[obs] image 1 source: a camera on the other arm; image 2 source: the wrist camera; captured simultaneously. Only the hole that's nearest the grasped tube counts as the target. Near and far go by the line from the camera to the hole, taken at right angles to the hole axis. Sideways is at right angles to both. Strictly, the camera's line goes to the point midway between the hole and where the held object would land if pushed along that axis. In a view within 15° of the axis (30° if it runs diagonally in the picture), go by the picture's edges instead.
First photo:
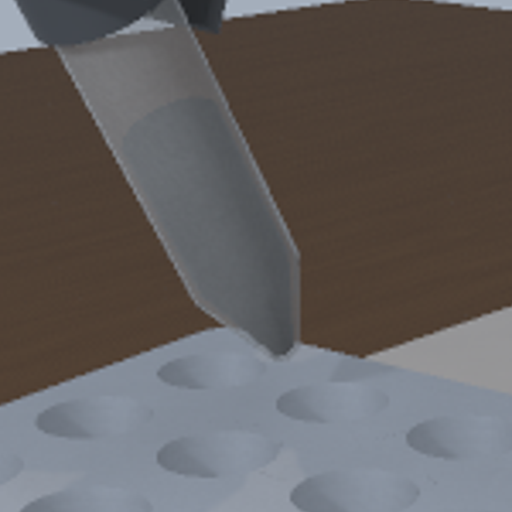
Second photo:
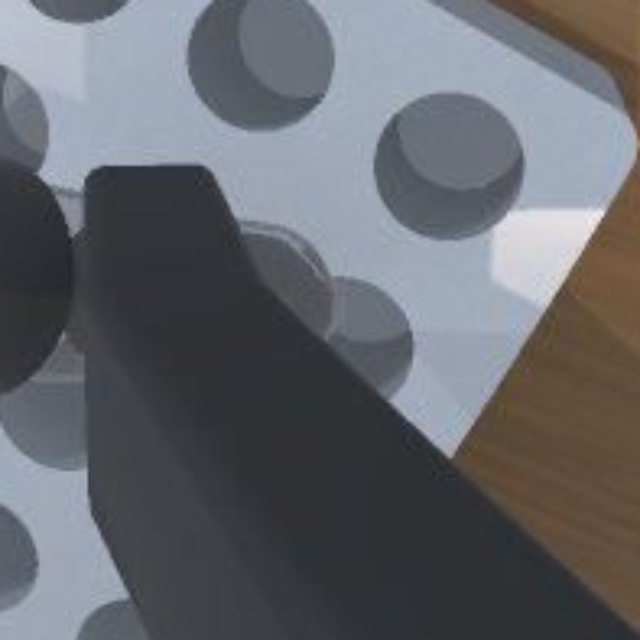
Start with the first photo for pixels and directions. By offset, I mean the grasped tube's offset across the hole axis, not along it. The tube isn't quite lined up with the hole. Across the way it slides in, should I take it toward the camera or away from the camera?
toward
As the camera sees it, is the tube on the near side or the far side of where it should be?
the far side
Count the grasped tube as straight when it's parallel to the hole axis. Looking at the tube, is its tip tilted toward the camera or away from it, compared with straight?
away
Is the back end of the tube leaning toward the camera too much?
Yes
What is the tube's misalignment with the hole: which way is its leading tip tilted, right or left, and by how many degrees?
Right, 19 degrees
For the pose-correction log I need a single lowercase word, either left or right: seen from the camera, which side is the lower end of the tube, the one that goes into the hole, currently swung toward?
right
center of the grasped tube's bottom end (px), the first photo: (285, 352)
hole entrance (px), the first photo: (332, 402)
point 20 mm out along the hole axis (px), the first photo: (325, 261)
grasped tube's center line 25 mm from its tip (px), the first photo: (209, 205)
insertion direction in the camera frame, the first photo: [0.00, 0.90, 0.43]
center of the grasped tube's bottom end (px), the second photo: (329, 308)
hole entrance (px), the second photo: (340, 347)
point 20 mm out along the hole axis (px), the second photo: (313, 405)
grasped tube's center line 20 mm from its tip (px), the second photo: (225, 300)
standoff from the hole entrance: 7.1 mm
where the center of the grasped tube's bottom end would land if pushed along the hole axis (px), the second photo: (338, 291)
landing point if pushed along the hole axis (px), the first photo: (288, 401)
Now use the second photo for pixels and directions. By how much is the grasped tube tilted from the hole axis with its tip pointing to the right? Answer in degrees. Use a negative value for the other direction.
26
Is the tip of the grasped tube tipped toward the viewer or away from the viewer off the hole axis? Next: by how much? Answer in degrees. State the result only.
6° away
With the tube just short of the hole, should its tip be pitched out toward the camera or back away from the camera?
Out toward the camera
